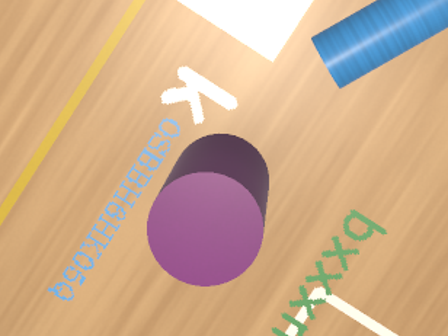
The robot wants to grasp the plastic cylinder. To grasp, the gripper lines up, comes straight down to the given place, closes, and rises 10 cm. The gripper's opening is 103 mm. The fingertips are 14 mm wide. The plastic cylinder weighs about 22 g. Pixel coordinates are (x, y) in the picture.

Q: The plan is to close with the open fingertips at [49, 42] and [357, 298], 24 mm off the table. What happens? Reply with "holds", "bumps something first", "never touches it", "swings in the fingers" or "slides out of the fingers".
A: holds
